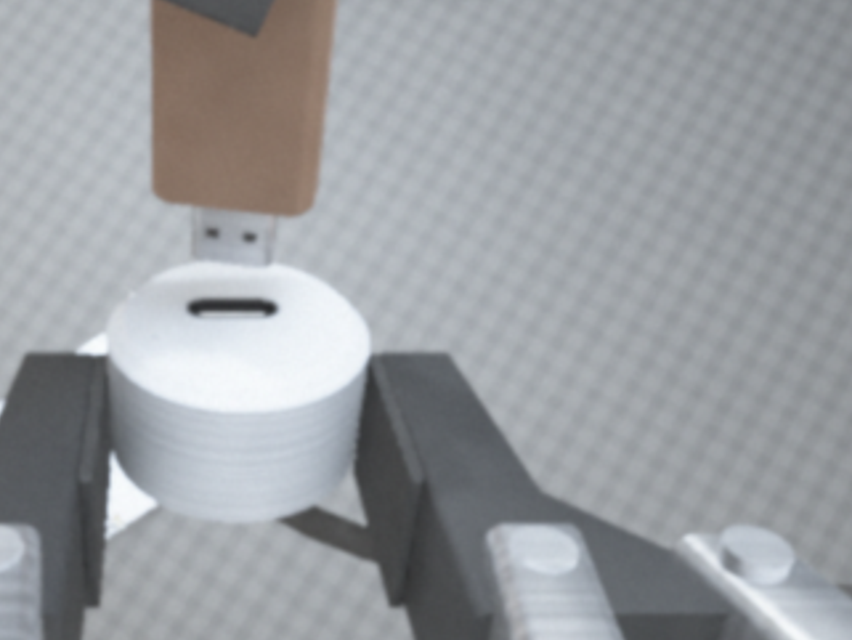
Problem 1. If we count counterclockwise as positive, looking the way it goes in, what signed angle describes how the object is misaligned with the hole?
-14.3°
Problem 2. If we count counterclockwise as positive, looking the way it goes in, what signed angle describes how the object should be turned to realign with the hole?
14.3°
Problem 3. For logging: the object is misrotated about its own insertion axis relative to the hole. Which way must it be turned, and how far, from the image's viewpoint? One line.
counterclockwise 14.3 degrees
